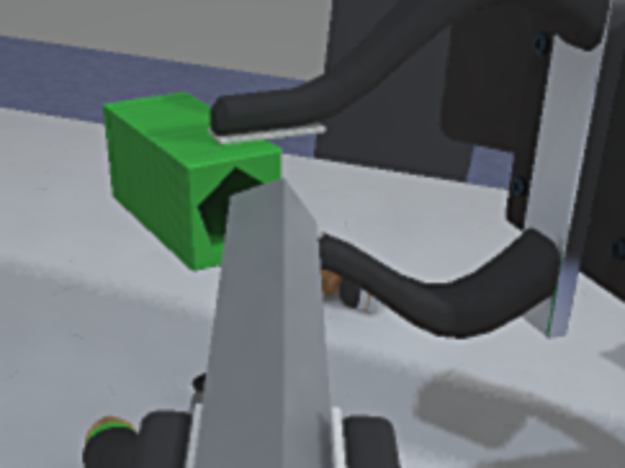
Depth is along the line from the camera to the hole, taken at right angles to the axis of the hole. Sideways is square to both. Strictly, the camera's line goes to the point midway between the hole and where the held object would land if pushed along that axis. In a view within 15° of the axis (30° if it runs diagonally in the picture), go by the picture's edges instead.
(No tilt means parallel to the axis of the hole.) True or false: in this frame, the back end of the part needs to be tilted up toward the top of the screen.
True
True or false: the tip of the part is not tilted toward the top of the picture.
False
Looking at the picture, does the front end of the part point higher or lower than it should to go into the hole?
higher
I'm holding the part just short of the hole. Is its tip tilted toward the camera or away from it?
Away from the camera.
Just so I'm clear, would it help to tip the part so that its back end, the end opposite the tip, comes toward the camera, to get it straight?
No
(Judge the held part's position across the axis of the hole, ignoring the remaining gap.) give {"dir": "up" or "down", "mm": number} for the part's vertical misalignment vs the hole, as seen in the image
{"dir": "up", "mm": 2.1}
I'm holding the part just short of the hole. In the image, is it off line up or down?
up
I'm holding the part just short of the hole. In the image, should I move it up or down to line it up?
down
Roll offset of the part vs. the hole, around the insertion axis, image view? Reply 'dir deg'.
cw 18
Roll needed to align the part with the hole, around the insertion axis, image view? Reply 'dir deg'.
ccw 18
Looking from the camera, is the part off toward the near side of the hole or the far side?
Near side
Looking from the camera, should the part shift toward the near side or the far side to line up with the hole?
Far side
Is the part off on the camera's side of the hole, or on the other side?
the camera's side
